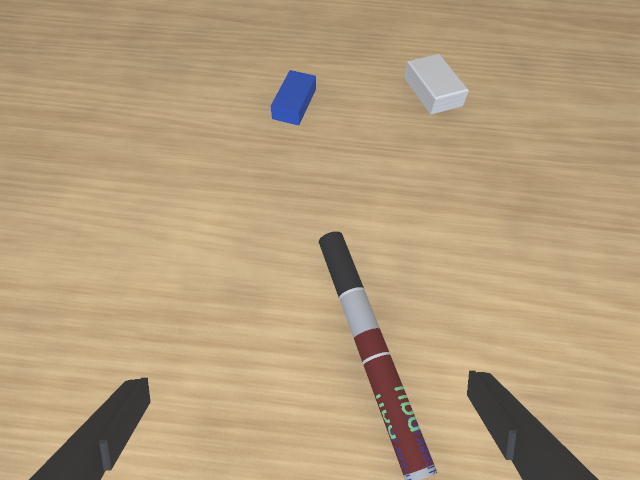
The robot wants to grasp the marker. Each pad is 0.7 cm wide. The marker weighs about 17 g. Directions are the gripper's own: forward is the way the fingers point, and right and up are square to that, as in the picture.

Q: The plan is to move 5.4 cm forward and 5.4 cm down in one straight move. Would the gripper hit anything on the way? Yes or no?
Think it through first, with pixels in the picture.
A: Path of the gripper's tip: (310, 385) to (310, 423)
Height above the table: 12.8 cm to 5.1 cm
Nothing is in the way.
Answer: No
